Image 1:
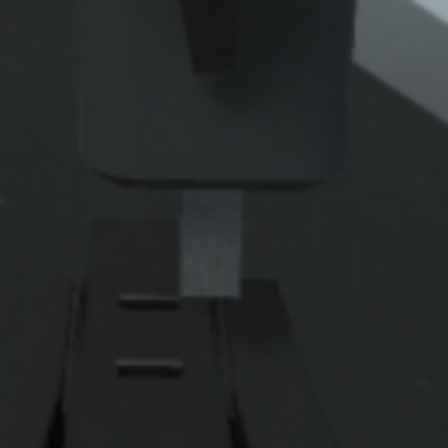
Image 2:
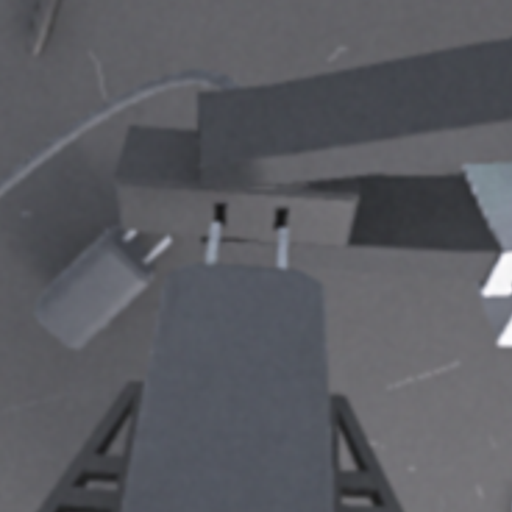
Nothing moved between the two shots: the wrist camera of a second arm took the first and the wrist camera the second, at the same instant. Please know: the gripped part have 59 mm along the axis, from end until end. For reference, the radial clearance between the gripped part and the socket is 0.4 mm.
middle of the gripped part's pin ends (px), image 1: [206, 263]

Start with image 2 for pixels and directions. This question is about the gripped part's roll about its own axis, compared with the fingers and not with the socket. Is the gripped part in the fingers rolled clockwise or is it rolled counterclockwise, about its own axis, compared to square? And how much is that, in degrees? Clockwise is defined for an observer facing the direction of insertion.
0°
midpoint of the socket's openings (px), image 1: [149, 334]
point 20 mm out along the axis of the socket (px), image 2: [243, 302]
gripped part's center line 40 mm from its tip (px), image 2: [232, 459]
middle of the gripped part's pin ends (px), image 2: [248, 234]

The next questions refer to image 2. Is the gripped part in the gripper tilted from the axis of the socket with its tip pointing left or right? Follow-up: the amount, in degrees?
0°
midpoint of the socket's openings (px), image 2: [250, 217]

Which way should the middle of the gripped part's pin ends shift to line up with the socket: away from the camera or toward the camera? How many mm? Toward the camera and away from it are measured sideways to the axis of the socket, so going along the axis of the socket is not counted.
away, 6.5 mm
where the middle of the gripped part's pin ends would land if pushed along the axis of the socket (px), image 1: [205, 335]
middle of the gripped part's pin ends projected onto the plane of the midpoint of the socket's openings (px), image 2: [251, 196]
